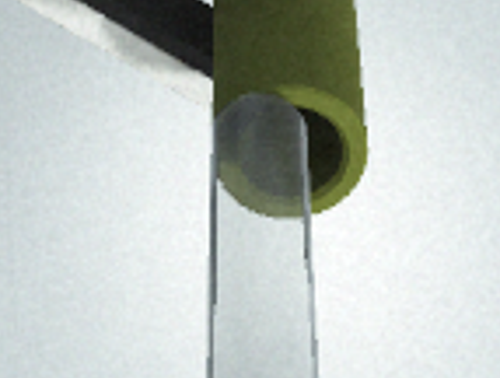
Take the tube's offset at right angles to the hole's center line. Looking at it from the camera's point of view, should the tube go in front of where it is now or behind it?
behind
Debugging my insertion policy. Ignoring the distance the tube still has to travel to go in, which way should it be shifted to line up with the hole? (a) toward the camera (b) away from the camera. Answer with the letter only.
b
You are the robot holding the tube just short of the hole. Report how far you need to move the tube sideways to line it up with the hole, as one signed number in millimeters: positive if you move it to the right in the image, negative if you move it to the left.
+3 mm
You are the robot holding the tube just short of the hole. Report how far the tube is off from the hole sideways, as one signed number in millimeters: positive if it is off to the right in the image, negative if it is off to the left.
-3 mm
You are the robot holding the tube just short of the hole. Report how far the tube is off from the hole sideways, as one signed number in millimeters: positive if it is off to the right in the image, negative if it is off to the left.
-3 mm
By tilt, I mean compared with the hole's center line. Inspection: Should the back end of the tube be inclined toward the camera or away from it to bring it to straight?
The back end should be inclined 4° away from the camera.
